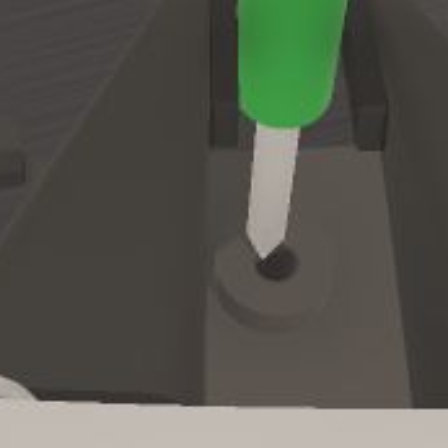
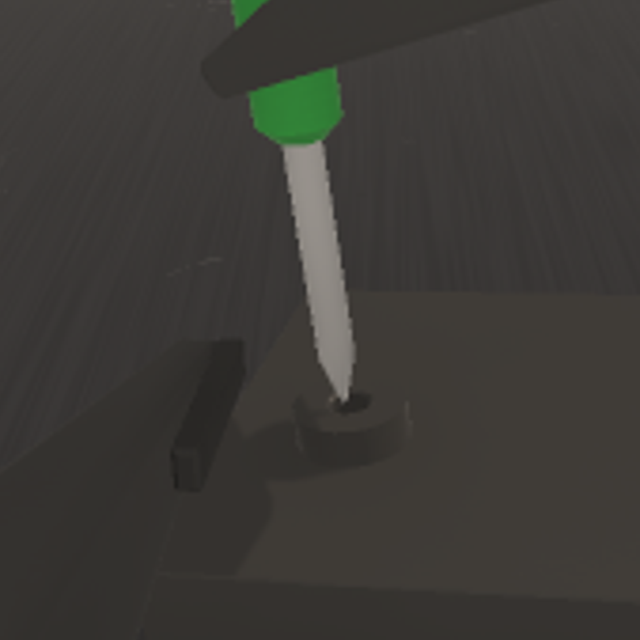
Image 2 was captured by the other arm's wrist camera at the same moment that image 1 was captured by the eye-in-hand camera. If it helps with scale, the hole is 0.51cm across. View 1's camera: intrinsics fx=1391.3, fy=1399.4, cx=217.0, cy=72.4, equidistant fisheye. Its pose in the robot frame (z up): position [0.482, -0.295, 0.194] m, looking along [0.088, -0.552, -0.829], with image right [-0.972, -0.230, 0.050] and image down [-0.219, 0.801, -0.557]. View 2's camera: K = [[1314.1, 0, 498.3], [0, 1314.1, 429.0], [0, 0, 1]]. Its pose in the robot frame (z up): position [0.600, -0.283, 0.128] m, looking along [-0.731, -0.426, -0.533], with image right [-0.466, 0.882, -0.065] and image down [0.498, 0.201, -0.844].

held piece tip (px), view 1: (263, 256)
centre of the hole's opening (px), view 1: (275, 260)
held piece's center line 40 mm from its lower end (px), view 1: (284, 68)
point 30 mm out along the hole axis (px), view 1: (301, 129)
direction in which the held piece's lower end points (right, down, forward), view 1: [-0.02, 0.56, 0.83]
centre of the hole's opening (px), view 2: (349, 401)
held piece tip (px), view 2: (344, 401)
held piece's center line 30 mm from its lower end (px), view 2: (307, 177)
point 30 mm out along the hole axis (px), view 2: (317, 178)
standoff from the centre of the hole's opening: 1.1 mm
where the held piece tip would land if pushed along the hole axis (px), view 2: (345, 408)
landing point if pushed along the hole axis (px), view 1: (262, 260)

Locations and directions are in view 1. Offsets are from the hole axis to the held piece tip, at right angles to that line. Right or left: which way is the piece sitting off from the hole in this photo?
left

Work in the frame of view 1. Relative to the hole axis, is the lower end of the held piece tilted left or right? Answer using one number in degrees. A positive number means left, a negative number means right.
-1.5

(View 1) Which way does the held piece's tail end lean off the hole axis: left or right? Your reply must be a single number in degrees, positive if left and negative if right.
1.5

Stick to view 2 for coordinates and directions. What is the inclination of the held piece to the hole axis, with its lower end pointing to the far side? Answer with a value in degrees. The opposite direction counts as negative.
1.4

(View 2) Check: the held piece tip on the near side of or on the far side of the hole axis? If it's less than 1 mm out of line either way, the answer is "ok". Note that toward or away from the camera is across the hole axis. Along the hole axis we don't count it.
near side

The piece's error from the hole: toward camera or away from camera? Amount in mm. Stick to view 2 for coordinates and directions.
Toward camera, 1.5 mm.
